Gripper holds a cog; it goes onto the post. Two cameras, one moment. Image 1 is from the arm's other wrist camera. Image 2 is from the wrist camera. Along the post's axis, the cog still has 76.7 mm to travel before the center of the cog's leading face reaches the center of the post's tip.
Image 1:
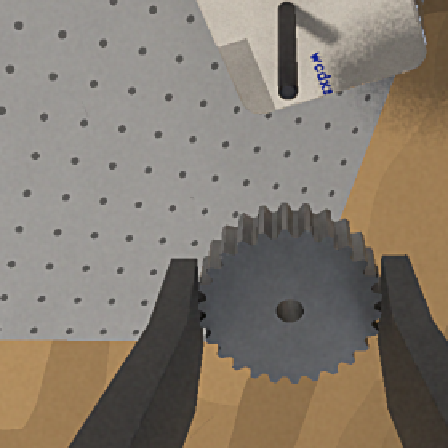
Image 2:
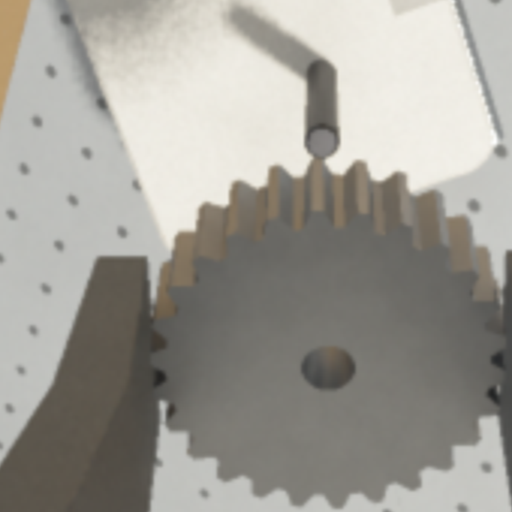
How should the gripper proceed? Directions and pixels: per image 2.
Tilt the cog's back end 12° toward the viewer, pivoting on its leading end. Move the cog 0.5 mm to the left. Then push it straight on.
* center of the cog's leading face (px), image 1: (289, 281)
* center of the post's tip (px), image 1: (288, 92)
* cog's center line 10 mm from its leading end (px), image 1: (289, 305)
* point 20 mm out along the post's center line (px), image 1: (288, 134)
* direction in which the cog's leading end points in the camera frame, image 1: [0.01, -0.55, 0.83]
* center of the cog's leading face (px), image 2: (327, 310)
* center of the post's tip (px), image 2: (322, 142)
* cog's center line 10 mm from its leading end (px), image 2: (328, 358)
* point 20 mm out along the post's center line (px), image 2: (322, 177)
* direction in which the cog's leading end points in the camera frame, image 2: [0.01, -0.55, 0.83]
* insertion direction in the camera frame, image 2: [0.01, -0.36, 0.93]
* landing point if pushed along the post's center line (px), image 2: (325, 141)
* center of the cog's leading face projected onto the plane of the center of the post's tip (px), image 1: (286, 93)
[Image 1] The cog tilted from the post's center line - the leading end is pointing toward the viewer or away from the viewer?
away
